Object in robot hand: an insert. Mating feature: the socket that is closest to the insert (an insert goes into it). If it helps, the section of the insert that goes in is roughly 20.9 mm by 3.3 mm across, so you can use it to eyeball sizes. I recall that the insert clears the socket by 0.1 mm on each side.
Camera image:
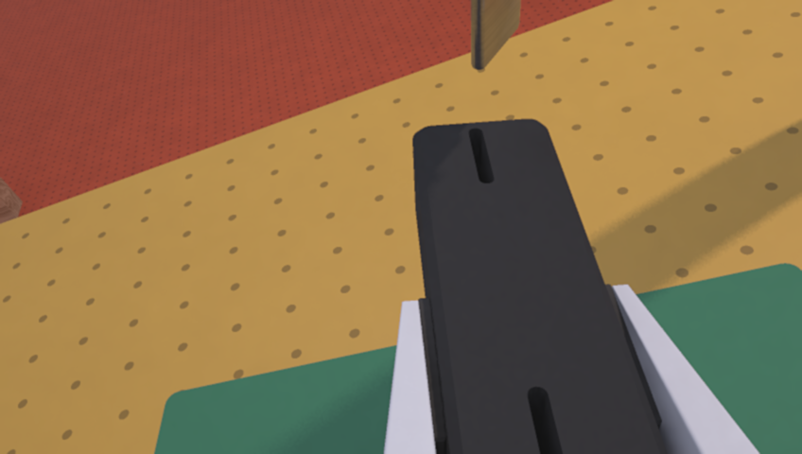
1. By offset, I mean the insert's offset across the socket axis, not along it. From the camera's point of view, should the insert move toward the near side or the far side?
Toward the near side.
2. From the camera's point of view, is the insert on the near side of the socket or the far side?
The far side.
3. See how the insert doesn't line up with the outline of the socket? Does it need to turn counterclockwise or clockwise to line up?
counterclockwise
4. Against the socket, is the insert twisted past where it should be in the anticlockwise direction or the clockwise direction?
clockwise
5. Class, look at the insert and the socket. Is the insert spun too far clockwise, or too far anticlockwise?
clockwise
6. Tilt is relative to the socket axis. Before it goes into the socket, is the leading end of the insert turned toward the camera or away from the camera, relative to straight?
away
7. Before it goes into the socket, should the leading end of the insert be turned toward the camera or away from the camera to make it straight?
toward
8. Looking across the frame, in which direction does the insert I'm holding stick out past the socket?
To the right.
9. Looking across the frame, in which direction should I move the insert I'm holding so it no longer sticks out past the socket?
To the left.
